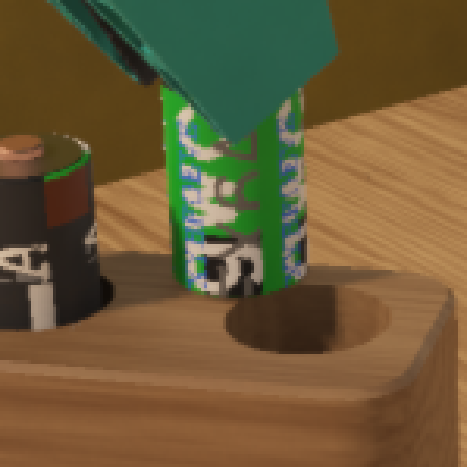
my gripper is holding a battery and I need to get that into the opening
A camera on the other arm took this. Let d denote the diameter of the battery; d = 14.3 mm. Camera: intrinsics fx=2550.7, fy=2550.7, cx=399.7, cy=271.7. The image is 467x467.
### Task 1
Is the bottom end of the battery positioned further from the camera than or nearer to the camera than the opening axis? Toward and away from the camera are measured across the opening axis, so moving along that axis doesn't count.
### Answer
Further
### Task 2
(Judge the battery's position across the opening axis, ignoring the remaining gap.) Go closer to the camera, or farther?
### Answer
Closer.
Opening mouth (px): (307, 318)
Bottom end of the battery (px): (241, 272)
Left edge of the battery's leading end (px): (173, 276)
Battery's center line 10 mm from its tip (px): (236, 183)
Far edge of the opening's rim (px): (305, 285)
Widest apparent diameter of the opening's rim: 168 px
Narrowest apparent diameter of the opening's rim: 69 px
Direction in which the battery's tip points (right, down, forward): [0.02, 0.92, 0.38]
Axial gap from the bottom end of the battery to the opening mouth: 0.4 mm
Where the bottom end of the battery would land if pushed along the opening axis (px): (241, 276)
